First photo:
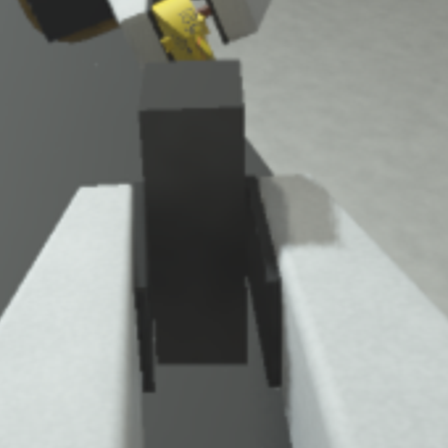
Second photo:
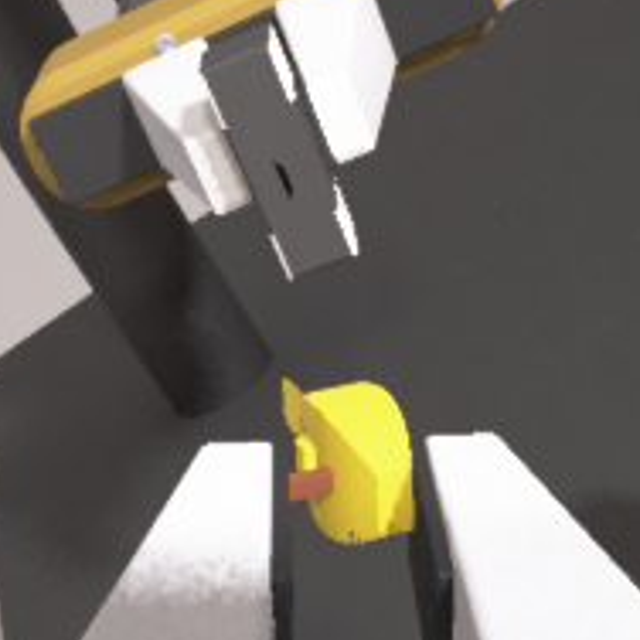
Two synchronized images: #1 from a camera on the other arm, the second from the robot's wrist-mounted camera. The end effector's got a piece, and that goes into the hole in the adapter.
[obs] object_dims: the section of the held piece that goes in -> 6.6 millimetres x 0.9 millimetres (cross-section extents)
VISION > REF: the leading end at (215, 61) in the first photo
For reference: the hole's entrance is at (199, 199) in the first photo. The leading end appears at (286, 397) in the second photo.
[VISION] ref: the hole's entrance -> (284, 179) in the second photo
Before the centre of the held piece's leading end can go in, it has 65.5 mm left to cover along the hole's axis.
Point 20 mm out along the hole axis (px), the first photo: (199, 138)
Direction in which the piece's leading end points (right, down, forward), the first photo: [0.26, 0.44, -0.86]
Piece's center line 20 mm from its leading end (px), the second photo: (349, 458)
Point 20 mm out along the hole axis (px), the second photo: (287, 221)
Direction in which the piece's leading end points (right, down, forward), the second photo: [-0.27, -0.33, 0.91]
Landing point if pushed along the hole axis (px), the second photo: (279, 211)
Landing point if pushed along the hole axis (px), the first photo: (220, 227)
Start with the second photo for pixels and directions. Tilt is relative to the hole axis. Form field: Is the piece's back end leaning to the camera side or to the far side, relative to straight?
The back end leans 7.8° to the camera side.
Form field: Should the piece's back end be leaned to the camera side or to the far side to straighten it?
The back end should be leaned 7.8° to the far side.
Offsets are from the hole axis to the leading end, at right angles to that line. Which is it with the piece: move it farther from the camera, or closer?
Move it closer to the camera, 5.7 mm.
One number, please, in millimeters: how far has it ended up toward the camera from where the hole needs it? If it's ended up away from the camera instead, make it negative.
-5.7 mm
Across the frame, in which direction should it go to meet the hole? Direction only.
right
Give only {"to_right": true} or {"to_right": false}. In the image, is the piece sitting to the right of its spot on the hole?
{"to_right": false}
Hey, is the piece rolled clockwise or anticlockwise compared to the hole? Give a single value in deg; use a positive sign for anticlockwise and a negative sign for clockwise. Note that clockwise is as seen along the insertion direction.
-19.6
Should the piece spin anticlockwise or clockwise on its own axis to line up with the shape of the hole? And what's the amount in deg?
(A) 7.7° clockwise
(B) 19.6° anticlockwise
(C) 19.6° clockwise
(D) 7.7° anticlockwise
B
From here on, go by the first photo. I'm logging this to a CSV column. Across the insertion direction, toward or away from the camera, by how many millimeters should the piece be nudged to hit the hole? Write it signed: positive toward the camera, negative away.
4.9
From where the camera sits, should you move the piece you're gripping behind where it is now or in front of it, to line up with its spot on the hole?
In front
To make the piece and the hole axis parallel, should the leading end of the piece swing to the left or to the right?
Left
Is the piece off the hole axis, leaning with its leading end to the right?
Yes
